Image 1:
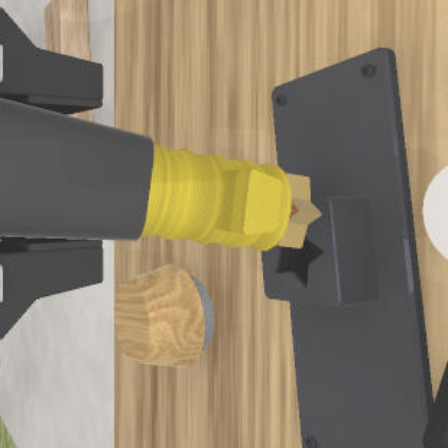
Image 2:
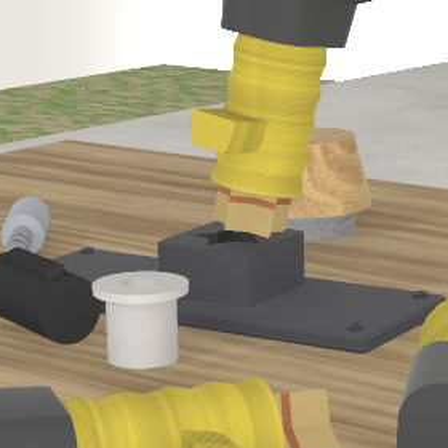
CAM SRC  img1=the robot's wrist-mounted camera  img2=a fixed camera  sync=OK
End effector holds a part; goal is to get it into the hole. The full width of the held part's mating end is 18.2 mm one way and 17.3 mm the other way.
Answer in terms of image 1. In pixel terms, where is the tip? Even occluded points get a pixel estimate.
(299, 212)

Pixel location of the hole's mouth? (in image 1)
(294, 251)

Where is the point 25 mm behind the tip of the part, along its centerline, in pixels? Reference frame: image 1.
(213, 199)

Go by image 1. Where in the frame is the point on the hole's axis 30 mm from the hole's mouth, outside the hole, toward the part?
(202, 259)

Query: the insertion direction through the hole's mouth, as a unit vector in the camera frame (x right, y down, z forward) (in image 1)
[0.91, -0.01, 0.42]

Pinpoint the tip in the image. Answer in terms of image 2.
(248, 227)

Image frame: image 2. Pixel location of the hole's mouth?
(231, 236)

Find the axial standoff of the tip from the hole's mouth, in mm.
5

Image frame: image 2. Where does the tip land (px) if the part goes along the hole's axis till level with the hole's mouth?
(248, 247)

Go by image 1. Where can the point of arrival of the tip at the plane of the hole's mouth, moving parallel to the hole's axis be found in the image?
(313, 211)

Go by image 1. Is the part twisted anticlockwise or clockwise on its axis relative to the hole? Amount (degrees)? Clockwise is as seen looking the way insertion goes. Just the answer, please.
7° clockwise

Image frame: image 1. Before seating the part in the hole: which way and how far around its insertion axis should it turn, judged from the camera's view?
counterclockwise 7°

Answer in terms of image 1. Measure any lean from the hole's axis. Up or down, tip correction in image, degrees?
Up 10°

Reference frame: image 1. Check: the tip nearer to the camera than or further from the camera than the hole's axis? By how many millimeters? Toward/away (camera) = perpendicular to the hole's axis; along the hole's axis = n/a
9 mm nearer

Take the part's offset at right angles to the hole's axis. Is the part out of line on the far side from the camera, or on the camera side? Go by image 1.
On the camera side, 9 mm.

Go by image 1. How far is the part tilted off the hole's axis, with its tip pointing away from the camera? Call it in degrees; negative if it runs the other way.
-6
